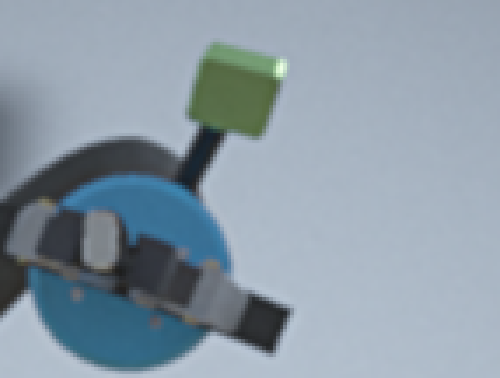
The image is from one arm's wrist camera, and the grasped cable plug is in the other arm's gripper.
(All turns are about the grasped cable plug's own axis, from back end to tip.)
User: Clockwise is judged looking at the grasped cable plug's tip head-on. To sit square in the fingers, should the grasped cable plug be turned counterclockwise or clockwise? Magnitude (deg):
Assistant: clockwise, 18 degrees
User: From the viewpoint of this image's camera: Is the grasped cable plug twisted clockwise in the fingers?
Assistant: no
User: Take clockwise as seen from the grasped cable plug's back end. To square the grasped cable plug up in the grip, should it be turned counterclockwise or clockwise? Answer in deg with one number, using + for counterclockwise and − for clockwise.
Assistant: +18
